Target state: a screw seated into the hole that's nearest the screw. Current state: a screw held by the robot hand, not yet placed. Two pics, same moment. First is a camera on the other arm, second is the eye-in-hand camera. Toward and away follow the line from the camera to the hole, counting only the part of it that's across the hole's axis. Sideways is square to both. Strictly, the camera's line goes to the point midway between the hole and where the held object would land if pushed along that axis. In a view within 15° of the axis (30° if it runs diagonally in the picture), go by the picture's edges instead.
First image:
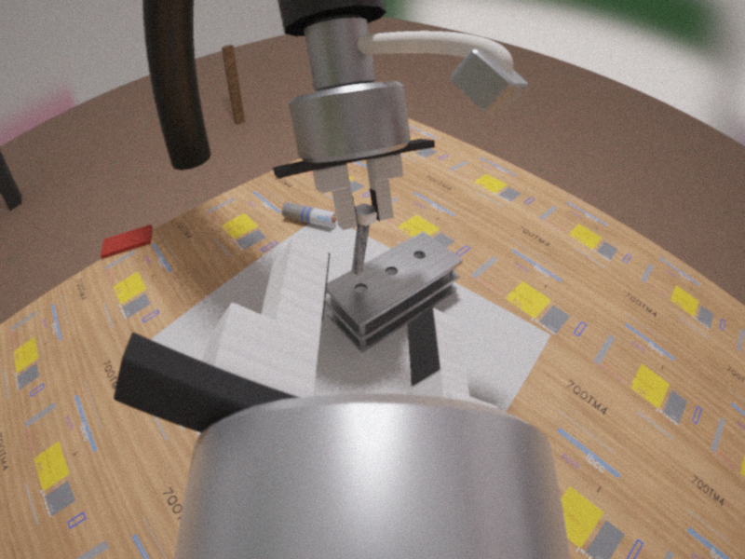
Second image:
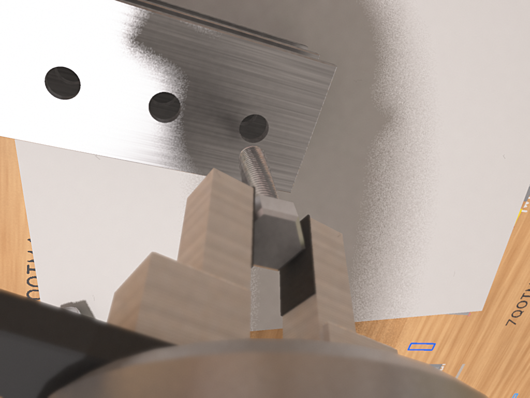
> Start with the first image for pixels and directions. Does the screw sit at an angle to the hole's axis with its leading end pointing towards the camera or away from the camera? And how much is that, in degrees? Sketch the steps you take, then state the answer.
Leading end at x=356, y=271
50 mm back along its center line: x=363, y=221
If it were straight, that would be at x=355, y=223
The difference has a component of 2.0 px away from the camera
At about 0.82 px/mm, that's 2.0 / 0.82 = 2.4 mm
Its tail end leans asin(2.4 / 50) = 3° that way, so its leading end points towards the camera
So: Towards, 3°
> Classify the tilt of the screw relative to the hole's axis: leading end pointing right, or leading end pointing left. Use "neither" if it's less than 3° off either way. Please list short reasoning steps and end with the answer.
Leading end at x=356, y=271
50 mm back along its center line: x=363, y=221
If it were straight, that would be at x=355, y=223
The difference has a component of 9.0 px right
At about 1.35 px/mm, that's 9.0 / 1.35 = 6.7 mm
Its tail end leans asin(6.7 / 50) = 8° that way, so its leading end points left
So: Left
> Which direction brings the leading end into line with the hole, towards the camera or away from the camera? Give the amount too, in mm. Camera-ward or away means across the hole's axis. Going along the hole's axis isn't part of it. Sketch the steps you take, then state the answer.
The first image: leading end at x=356, y=271, hole at x=360, y=288
The second image: leading end at x=252, y=158, hole at x=254, y=128
Let g be the gap along the axis, d the offset away from the first image's camera, and s the offset to the right in the first image
s ≈ -2.8 mm
In the first image it looks 13.8 mm out along the axis: 0.68 g + 0.73 d = 13.8
In the second image it looks -5.7 mm across the axis (right is positive): -0.99 d - 0.16 s = -5.7
Solving: g = 13.6 mm, d = 6.2 mm
So: Towards, 6.2 mm
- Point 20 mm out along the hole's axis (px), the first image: x=360, y=271
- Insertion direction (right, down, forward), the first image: [0.00, 0.70, 0.72]
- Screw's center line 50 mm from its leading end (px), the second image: x=266, y=221
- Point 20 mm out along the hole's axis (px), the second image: x=265, y=148
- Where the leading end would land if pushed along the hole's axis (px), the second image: x=245, y=144
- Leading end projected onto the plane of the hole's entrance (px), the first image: x=357, y=282
